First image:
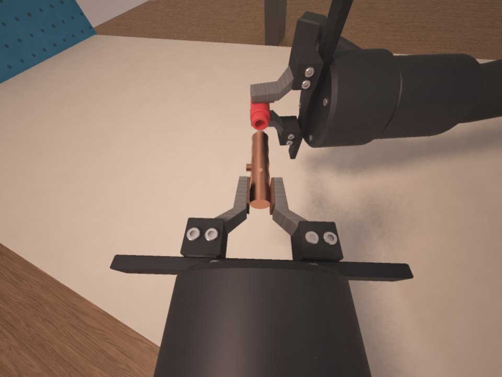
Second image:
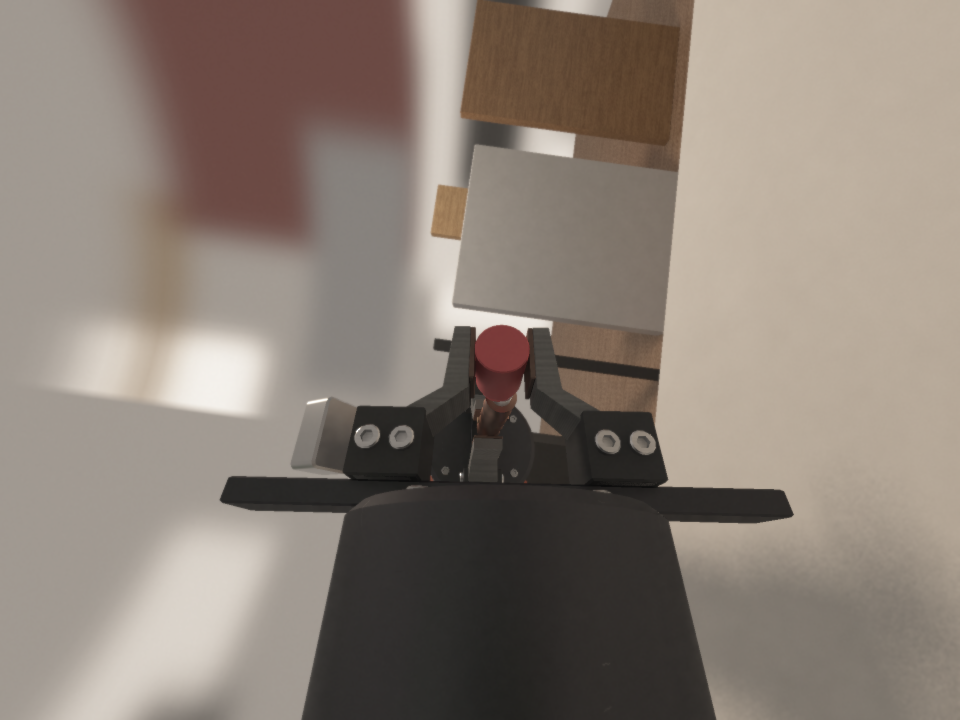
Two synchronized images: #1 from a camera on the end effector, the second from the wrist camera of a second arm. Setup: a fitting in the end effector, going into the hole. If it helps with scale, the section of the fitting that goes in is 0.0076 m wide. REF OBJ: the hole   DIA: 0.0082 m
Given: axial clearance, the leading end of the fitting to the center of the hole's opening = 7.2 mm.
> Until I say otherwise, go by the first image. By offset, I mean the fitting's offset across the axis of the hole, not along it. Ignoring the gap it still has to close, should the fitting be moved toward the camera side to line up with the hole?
Yes

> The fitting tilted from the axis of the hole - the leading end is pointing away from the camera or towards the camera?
Away
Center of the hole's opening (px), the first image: (260, 124)
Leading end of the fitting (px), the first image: (260, 133)
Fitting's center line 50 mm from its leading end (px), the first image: (260, 189)
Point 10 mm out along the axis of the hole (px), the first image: (260, 133)
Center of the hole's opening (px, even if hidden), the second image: (497, 385)
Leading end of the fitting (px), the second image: (503, 392)
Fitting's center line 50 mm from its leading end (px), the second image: (489, 425)
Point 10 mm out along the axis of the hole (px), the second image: (496, 395)
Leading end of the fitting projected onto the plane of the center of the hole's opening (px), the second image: (504, 385)
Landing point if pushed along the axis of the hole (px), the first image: (259, 126)
